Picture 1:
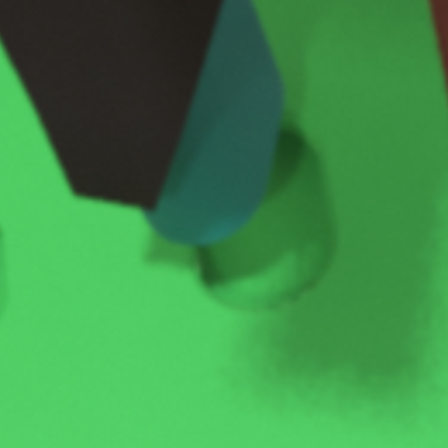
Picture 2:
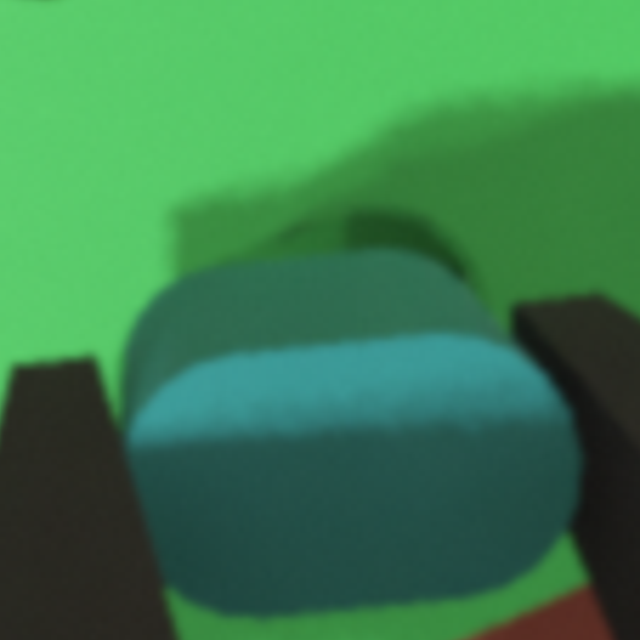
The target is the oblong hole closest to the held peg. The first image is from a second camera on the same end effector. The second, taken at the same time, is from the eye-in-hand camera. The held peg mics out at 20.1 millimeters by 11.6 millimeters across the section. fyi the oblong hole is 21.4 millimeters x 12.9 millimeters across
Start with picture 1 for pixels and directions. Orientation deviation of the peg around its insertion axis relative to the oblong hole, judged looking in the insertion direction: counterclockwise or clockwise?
clockwise

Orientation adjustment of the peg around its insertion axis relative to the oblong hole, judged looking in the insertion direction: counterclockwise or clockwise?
counterclockwise

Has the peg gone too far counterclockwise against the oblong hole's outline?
No

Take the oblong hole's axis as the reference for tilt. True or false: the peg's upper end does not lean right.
true

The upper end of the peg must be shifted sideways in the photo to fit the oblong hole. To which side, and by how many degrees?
Right, 4°

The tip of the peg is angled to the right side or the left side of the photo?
It is angled to the right side.

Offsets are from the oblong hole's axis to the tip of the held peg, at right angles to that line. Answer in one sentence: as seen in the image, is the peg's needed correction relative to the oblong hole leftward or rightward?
Its needed correction is rightward.

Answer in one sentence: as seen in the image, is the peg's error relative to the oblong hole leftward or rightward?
Its error is leftward.
